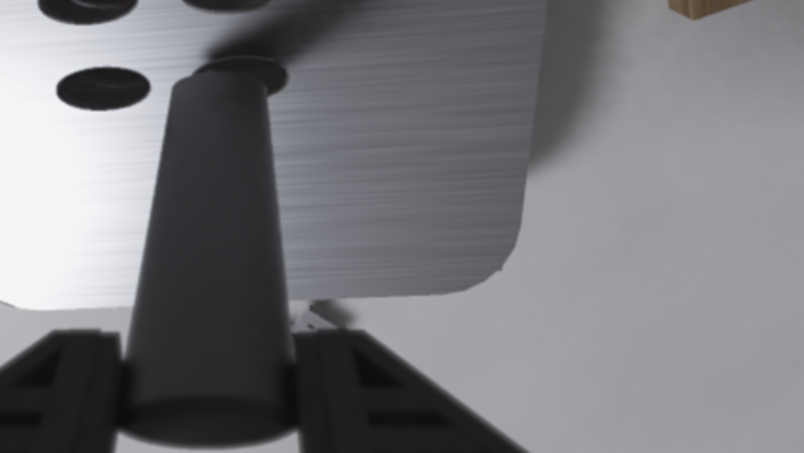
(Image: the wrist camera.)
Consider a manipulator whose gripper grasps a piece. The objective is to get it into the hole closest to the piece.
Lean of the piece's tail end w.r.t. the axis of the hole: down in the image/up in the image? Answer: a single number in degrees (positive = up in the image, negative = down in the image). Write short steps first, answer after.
Tip at (219, 88)
50 mm back along its center line: (214, 203)
If it were straight, that would be at (184, 181)
The difference has a component of 22.1 px down in the image
At about 6.77 px/mm, that's 22.1 / 6.77 = 3.3 mm
Its tail end leans asin(3.3 / 50) = 4° that way, so its tip points up in the image
So: -4

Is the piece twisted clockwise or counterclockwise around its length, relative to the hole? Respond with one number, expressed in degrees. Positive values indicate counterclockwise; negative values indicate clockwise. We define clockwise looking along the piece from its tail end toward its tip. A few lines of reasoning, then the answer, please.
Across its tip, its midline runs from (179, 88) to (259, 88)
Matched to the hole, that would run from (179, 92) to (259, 84)
So it's rolled about 5° clockwise
So: -5

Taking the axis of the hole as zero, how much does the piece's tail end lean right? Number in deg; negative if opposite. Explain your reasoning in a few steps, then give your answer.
Tip at (219, 88)
50 mm back along its center line: (214, 203)
If it were straight, that would be at (184, 181)
The difference has a component of 30.1 px right
At about 7.01 px/mm, that's 30.1 / 7.01 = 4.3 mm
Its tail end leans asin(4.3 / 50) = 5° that way, so its tip points left
So: 5

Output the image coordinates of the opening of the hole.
(238, 79)

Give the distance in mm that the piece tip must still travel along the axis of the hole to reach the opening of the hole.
Unclear when looking along the axis: probably 1 to 19 mm. A side view would help.

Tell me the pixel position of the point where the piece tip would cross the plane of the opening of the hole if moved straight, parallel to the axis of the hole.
(222, 78)
